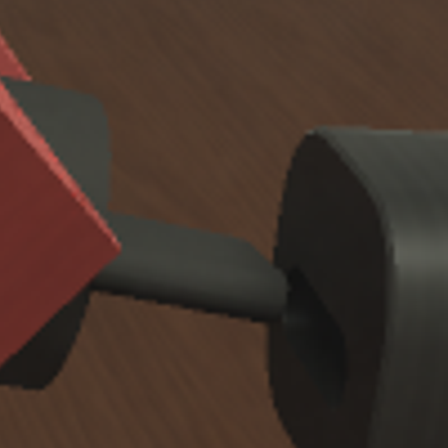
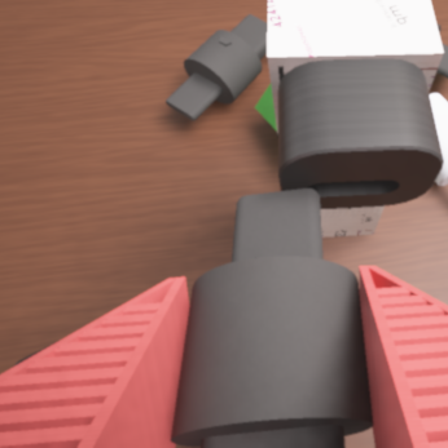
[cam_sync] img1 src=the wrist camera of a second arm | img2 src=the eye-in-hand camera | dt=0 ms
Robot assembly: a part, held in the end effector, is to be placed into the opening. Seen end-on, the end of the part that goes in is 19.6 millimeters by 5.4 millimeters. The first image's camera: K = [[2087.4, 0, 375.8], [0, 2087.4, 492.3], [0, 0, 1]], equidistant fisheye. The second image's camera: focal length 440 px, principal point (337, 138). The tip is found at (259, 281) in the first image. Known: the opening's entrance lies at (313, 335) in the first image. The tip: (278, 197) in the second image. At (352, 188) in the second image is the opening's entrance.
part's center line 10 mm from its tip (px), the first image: (171, 263)
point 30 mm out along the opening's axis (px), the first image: (11, 331)
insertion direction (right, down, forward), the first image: [0.94, -0.01, 0.33]
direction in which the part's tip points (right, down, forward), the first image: [0.90, 0.15, 0.40]
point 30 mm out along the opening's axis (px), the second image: (366, 324)
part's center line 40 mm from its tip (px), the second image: (275, 388)
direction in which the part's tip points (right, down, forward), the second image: [-0.07, -0.76, 0.64]
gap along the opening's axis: 0.07 cm
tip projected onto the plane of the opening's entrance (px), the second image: (278, 195)
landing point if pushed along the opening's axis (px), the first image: (265, 281)
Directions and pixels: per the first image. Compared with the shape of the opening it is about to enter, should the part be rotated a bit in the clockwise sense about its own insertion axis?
Yes
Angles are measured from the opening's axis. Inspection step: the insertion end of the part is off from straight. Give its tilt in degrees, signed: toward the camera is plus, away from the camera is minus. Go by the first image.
-4°
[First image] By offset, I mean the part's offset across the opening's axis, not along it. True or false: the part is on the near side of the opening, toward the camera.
False
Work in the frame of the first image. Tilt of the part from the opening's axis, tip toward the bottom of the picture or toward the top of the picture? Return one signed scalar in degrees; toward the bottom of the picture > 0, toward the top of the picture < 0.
9
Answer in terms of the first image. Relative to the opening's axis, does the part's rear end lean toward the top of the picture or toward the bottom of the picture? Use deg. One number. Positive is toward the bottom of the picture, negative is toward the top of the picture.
-9
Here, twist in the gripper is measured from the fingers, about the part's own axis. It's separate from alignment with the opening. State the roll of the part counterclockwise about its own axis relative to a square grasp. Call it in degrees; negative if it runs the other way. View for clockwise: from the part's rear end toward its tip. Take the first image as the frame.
8
